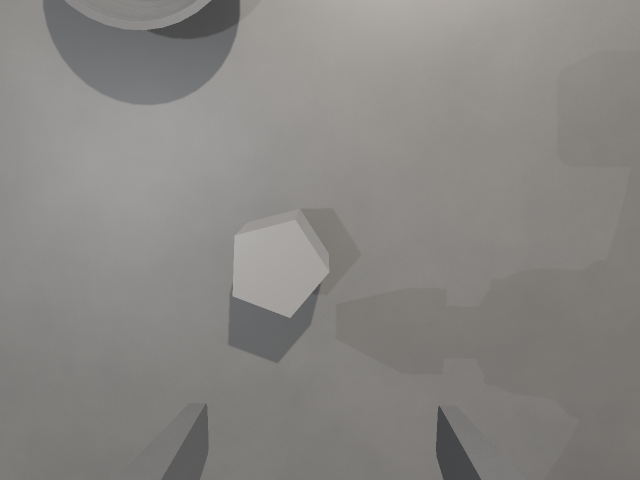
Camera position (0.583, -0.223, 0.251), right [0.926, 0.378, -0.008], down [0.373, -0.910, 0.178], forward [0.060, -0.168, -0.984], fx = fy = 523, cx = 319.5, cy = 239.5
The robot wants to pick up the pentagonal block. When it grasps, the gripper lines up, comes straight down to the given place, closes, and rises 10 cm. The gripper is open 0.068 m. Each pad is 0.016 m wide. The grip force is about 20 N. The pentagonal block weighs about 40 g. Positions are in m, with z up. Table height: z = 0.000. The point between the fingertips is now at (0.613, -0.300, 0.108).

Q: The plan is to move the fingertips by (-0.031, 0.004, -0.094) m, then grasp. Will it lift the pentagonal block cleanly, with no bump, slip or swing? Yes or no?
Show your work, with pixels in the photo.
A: Open fingertips: (193, 290) and (338, 292)
Their height above the table: 0.014 m
Way in: clear.
The fingers overlap it by 0.024 m from their tips.
Width at the pads: 0.034 m
Once gripped, the pads press on it about 20° from head-on.
Weight: about 40 g
Center of mass: (280, 258), 0.015 m horizontally from the middle of where it's gripped
The pads can hold that.
Answer: Yes
